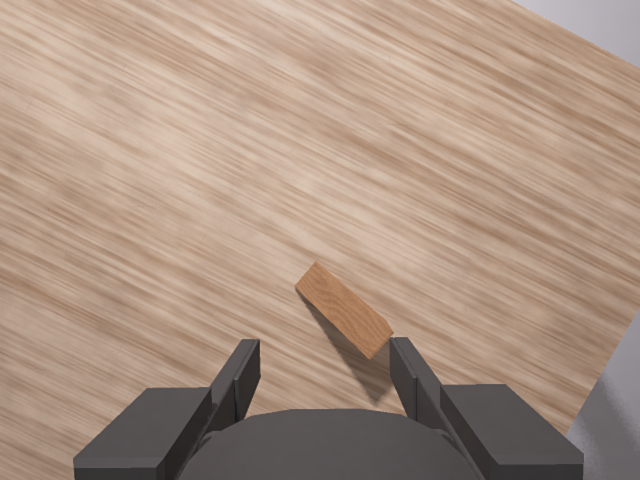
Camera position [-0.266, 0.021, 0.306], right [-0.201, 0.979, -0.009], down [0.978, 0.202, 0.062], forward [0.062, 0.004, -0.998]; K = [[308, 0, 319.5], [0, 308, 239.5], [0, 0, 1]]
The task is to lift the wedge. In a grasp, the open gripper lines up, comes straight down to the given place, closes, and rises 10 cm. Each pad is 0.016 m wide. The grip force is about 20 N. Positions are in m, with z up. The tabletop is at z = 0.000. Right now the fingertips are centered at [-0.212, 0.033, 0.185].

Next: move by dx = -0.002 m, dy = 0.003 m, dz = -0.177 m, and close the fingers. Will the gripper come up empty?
Yes
